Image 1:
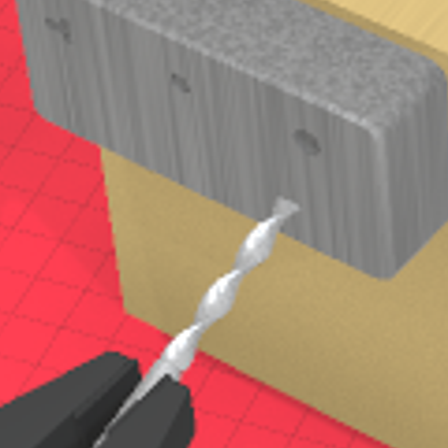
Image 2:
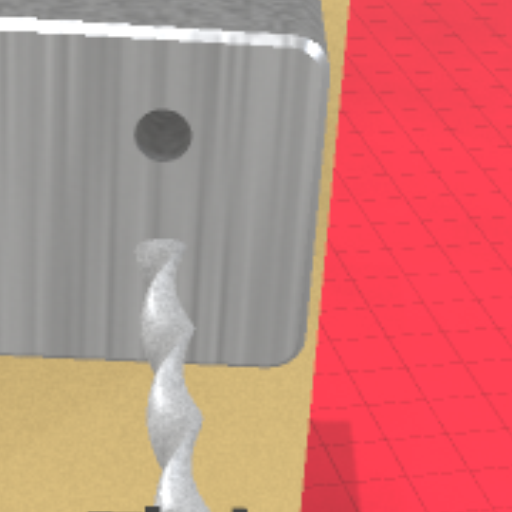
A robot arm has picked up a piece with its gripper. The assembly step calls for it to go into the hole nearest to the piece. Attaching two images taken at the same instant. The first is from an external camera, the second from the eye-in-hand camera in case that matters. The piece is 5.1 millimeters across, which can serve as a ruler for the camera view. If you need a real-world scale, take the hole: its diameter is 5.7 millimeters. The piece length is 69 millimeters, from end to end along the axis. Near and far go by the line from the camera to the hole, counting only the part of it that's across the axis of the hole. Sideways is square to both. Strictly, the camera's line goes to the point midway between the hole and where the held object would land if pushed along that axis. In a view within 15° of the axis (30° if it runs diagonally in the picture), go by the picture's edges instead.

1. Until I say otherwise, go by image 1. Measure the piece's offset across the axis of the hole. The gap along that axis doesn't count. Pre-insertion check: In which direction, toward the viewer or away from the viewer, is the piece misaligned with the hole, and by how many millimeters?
Away from the viewer, 7.3 mm
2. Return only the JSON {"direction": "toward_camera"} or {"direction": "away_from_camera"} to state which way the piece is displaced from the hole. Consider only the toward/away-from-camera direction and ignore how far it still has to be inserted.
{"direction": "away_from_camera"}
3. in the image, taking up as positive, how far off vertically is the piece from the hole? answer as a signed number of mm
-5.4 mm
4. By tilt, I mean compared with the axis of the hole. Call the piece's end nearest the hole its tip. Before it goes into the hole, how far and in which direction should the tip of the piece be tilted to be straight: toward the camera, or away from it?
5.1° away from the camera
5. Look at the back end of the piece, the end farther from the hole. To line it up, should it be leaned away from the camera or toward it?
Toward it
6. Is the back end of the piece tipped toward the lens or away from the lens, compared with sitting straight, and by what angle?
Away from the lens, 5.1°
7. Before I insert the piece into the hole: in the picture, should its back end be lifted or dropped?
Lifted
